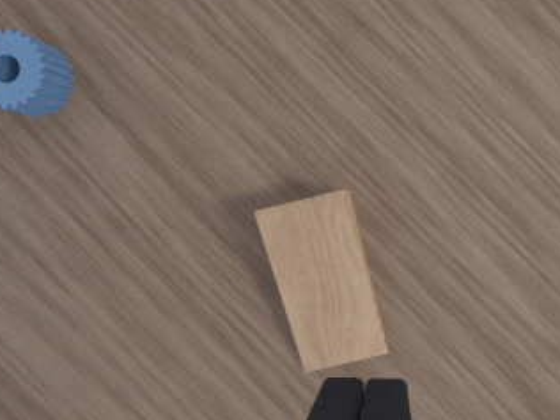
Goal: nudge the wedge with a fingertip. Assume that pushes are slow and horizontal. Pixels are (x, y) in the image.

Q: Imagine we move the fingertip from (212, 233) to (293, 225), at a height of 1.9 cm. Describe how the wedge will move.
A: It slides, and turns clockwise by about 20° (seen from above).
